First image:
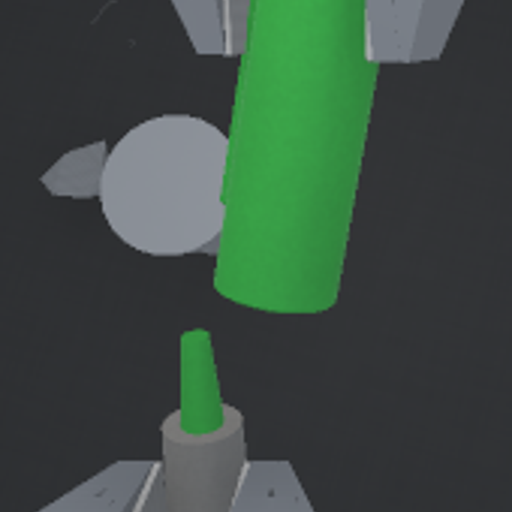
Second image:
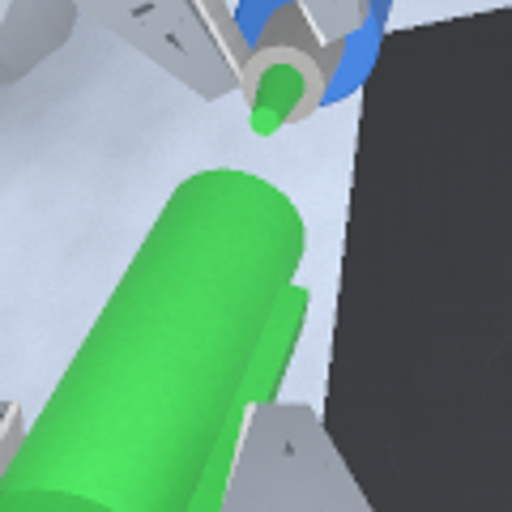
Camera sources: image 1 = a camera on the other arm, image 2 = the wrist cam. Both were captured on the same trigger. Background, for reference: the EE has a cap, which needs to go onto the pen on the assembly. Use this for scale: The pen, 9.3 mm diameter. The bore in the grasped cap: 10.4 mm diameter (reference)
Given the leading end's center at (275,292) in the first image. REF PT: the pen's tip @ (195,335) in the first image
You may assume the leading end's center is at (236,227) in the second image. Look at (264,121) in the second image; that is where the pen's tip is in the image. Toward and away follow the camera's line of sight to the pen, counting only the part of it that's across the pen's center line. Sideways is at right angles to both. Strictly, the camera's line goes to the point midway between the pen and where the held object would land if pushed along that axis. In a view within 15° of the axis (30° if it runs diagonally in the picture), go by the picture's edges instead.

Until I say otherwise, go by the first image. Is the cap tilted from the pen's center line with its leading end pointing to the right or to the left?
left

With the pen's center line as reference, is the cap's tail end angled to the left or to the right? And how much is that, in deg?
right, 12 degrees

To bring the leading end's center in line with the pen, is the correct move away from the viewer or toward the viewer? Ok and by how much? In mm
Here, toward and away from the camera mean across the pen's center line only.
toward, 6 mm

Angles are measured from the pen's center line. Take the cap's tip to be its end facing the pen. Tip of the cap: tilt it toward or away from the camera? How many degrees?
Away, 4°

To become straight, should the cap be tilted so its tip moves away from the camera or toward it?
It should be tilted so its tip moves away from the camera.
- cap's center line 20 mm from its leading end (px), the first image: (304,115)
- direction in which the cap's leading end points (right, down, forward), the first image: [-0.19, 0.96, 0.19]
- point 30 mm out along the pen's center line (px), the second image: (190,274)
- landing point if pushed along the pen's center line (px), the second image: (239,220)
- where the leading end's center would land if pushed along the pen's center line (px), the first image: (276,305)

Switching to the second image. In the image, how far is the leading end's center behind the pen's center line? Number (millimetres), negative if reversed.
10

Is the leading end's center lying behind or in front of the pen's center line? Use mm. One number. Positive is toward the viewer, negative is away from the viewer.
-10
